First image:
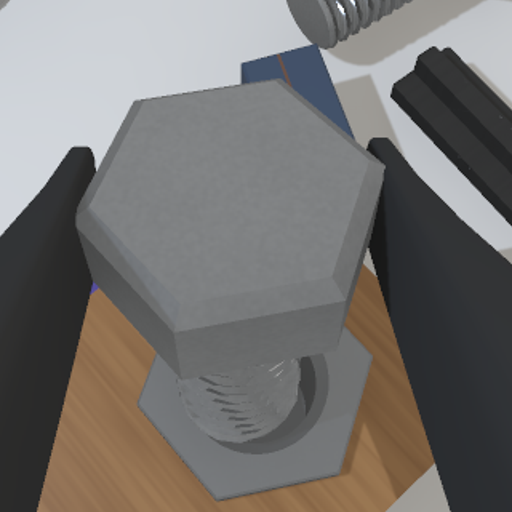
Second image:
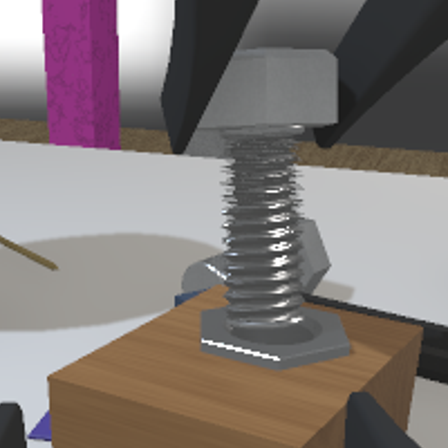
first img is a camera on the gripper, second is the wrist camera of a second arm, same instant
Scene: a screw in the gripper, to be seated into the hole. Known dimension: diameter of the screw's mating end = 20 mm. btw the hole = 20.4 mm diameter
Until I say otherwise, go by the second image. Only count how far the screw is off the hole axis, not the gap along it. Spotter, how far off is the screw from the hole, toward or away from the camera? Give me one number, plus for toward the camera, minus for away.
+2.5 mm
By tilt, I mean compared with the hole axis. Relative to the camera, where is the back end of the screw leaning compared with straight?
Away from the camera
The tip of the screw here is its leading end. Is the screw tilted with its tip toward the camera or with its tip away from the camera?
It's tilted 10° with its tip toward the camera.
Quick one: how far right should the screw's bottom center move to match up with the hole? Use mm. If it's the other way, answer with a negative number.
2.1
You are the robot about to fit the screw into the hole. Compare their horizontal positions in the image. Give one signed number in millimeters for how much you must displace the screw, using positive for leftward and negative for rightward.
-2.1 mm
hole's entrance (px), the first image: (256, 379)
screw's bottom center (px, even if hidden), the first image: (238, 385)
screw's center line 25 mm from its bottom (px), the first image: (236, 318)
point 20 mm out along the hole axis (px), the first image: (257, 351)
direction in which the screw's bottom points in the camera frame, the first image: [0.00, 0.55, 0.83]
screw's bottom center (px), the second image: (264, 322)
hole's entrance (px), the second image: (272, 326)
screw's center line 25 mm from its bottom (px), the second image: (262, 214)
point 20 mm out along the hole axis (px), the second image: (278, 245)
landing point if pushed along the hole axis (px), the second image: (263, 329)
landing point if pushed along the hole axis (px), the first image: (238, 388)
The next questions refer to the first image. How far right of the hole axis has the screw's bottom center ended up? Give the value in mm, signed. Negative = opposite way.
-3.0
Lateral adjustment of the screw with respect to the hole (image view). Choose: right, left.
Right
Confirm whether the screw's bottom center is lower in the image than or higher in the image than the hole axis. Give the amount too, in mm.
1.5 mm lower
